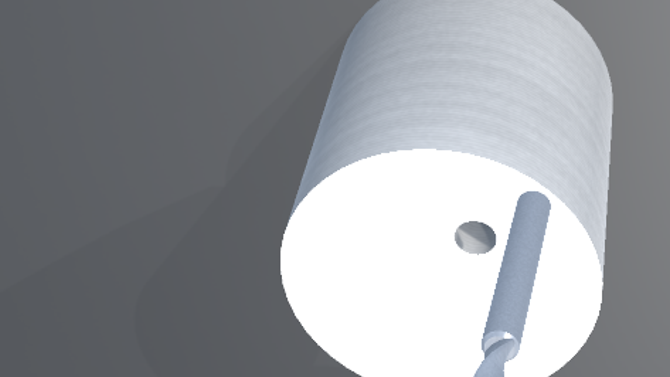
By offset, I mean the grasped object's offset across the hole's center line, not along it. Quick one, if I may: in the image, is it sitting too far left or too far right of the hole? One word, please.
right
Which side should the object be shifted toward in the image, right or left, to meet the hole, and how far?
Left, 6 mm
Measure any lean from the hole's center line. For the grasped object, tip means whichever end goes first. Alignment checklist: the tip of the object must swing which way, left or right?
left
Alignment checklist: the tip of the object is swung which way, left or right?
right
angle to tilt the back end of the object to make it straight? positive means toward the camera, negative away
-3°
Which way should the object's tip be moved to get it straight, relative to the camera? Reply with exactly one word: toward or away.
toward
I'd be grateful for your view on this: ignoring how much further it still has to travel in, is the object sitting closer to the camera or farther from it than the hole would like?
closer
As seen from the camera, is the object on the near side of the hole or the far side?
near
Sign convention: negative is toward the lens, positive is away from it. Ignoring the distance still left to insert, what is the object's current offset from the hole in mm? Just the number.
-15
